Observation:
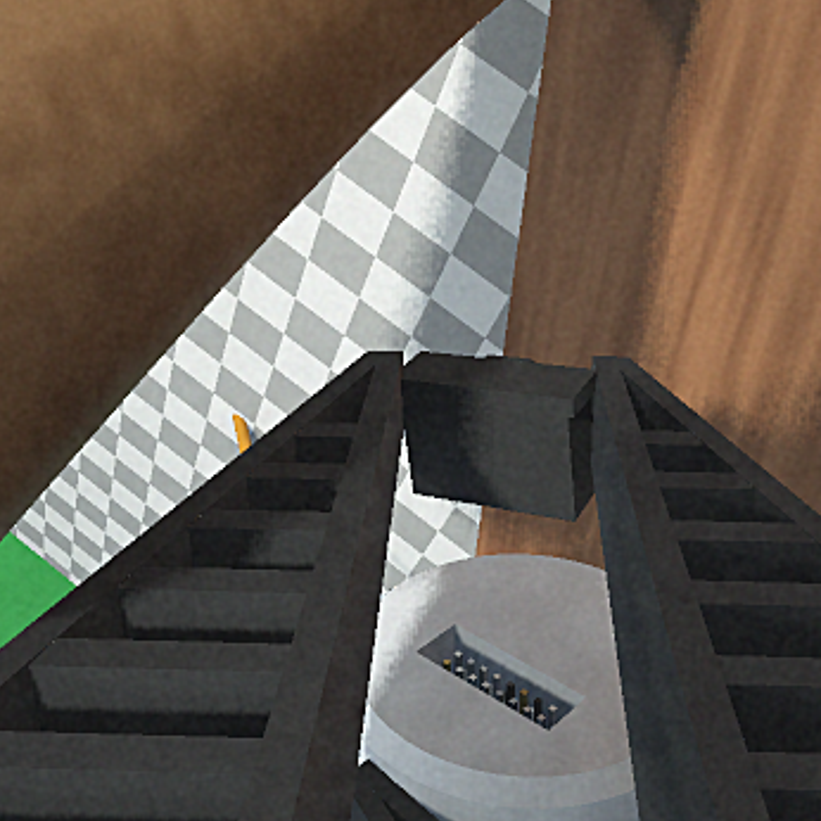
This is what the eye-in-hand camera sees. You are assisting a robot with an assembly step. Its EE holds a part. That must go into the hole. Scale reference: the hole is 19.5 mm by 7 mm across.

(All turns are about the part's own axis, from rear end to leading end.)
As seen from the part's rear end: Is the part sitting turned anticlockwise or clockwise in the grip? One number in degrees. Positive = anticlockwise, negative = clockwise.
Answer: -25

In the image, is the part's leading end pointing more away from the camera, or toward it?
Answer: Away

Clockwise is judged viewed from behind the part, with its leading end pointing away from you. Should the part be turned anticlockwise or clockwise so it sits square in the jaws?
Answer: Anticlockwise
